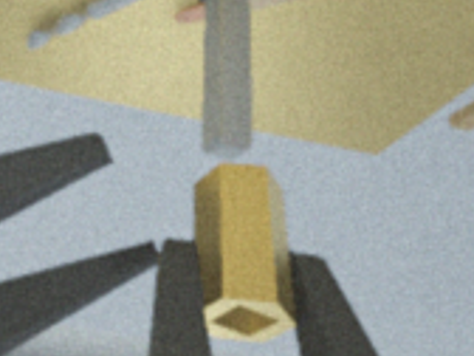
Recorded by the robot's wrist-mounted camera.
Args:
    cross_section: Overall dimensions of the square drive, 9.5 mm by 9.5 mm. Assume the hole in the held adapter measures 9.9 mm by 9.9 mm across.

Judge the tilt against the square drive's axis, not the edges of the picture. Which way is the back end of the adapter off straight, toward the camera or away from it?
Toward the camera, by 12°.
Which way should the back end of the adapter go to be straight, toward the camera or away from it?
Away from the camera, by 12°.
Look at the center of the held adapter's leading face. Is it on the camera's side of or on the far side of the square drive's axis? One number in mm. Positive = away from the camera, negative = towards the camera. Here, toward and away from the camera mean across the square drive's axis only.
-10.2
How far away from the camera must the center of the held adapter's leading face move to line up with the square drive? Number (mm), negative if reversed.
10.2
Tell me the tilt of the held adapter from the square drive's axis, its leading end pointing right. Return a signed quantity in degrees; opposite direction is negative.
-2
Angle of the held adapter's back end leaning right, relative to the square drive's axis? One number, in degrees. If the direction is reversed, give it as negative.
2
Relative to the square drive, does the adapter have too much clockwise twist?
Yes.
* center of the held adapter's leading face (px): (238, 185)
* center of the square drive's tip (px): (226, 152)
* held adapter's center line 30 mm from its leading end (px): (243, 309)
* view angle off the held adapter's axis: 54 degrees
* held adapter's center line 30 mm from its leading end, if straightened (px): (239, 320)
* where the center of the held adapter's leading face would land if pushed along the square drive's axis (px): (237, 133)
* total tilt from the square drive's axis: 12 degrees
